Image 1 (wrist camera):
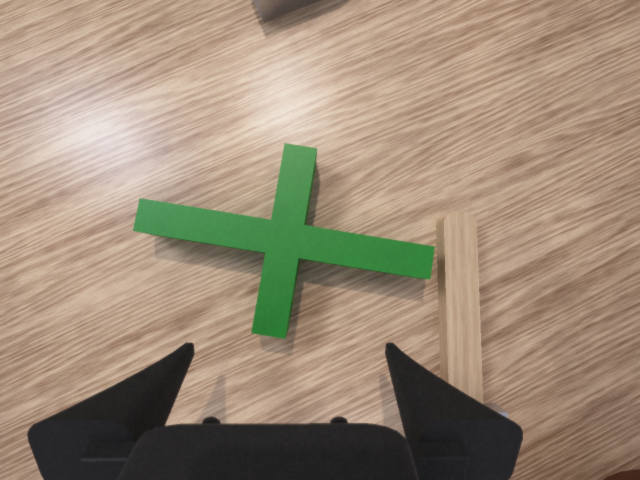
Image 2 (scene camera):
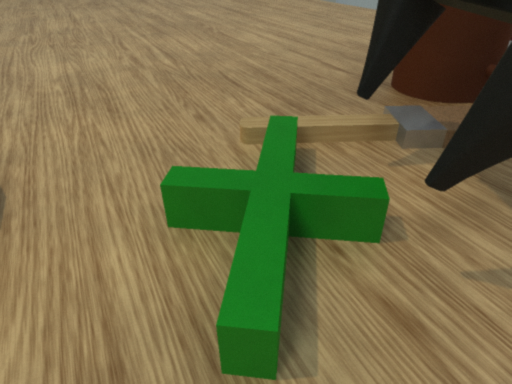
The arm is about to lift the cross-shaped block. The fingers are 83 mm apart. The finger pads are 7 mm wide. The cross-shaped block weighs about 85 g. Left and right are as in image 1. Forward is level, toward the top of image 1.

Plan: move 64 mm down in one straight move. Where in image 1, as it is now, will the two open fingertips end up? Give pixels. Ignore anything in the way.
(229, 324) and (364, 324)

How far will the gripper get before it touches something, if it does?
About 43 mm
